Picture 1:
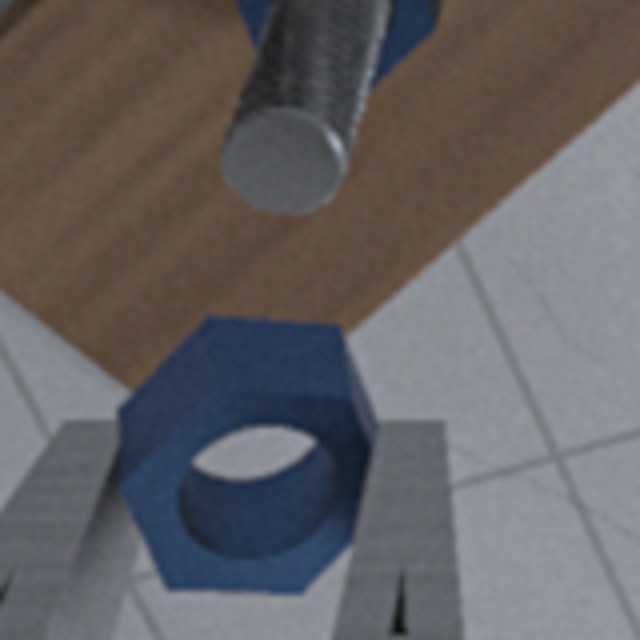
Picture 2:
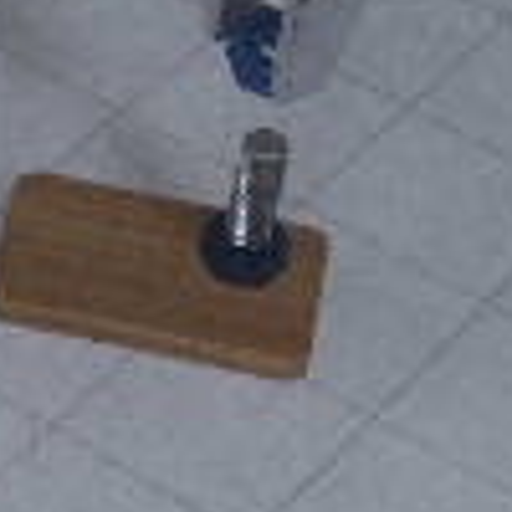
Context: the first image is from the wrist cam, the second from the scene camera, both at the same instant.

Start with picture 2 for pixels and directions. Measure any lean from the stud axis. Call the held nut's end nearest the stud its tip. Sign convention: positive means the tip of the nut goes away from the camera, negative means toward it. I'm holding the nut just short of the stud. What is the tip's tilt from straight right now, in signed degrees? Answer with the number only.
9.9
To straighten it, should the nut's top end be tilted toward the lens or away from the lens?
Away from the lens, 9.9 degrees.
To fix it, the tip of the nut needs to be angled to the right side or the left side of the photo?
It needs to be angled to the right side.
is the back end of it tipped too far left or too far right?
right
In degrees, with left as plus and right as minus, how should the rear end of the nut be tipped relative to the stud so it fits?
+10.9°
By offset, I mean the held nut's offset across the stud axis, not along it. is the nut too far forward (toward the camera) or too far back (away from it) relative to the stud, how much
too far forward, 5 mm
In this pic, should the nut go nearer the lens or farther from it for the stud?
Farther
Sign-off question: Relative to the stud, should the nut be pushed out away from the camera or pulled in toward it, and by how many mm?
Out away from the camera, 5 mm
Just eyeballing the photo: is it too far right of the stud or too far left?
It's too far left.
